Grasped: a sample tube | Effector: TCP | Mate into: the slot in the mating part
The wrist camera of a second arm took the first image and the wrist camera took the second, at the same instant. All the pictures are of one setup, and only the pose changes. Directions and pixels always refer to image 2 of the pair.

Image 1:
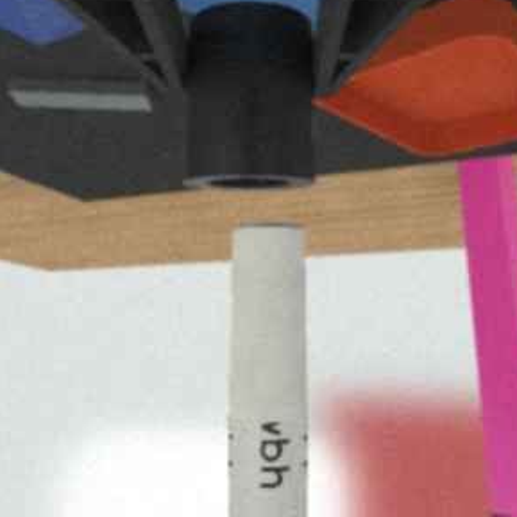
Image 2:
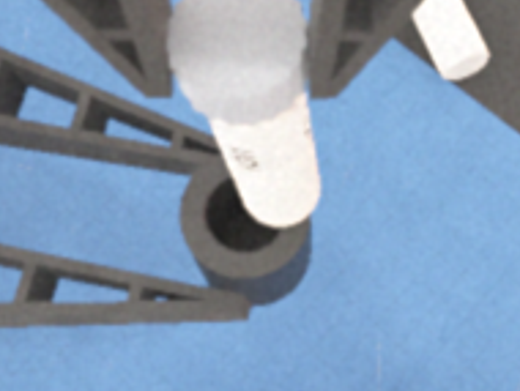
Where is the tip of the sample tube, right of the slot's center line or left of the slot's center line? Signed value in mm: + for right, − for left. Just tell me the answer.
+10
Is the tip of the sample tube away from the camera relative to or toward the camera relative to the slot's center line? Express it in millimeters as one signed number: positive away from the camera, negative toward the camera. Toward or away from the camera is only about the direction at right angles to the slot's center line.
+1
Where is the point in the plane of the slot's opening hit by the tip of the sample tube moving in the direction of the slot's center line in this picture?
(282, 199)

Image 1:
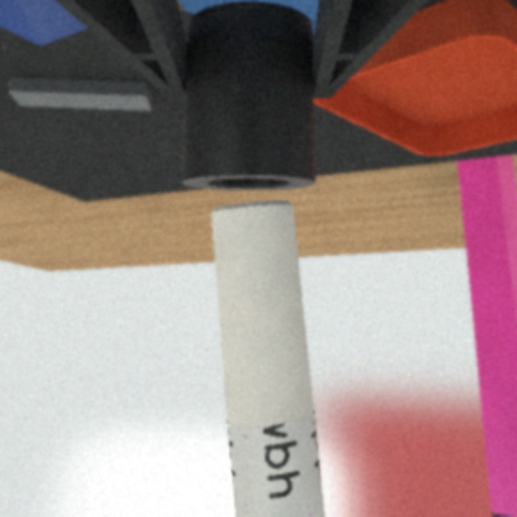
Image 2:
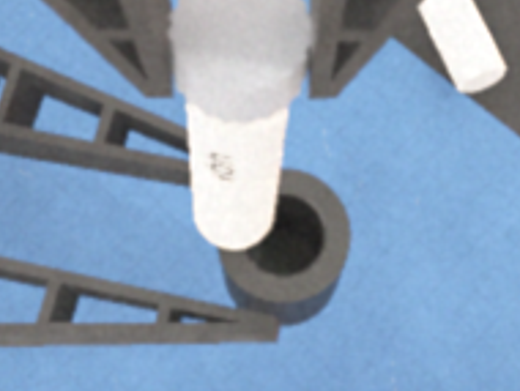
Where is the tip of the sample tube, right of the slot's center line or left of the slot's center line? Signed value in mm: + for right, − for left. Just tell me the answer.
-12
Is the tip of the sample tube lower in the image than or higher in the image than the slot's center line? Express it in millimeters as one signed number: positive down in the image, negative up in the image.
-4
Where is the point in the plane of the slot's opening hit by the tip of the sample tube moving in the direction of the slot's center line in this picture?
(234, 218)

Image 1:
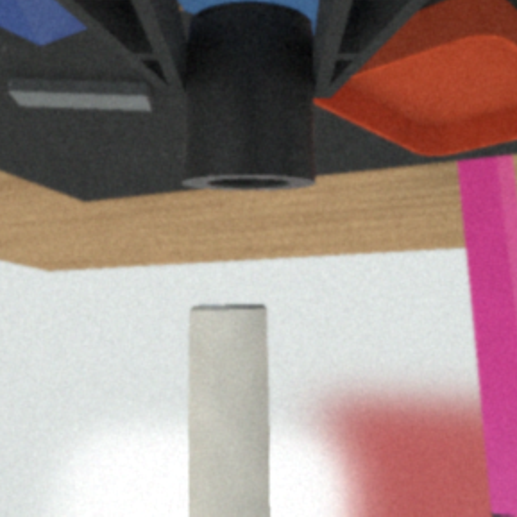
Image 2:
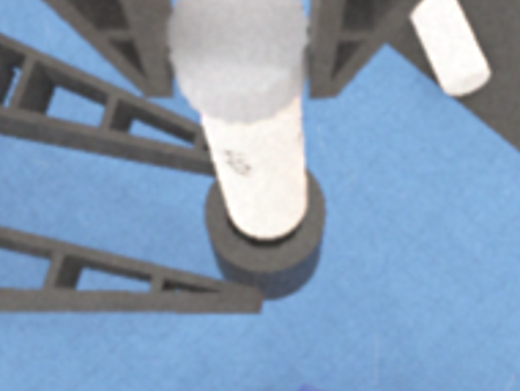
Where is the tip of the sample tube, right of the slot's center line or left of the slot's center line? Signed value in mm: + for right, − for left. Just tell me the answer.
+1
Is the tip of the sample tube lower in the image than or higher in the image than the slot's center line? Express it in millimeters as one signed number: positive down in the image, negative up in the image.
+5
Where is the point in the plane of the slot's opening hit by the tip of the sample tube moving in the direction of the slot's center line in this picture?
(269, 230)

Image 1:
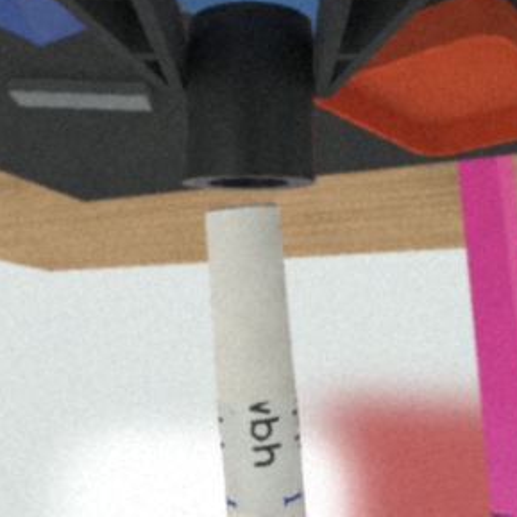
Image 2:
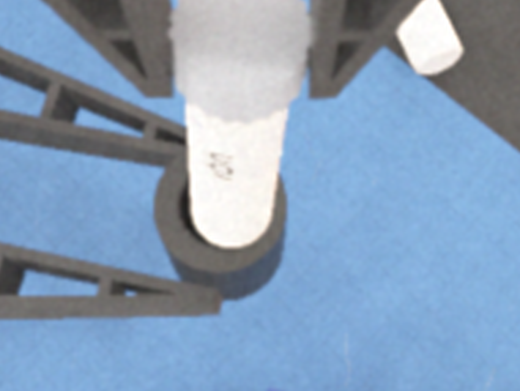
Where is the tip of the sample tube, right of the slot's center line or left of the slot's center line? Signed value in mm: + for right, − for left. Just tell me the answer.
+3
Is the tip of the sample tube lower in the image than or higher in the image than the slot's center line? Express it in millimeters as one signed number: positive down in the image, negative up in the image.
+3
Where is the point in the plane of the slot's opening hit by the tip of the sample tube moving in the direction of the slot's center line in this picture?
(232, 215)
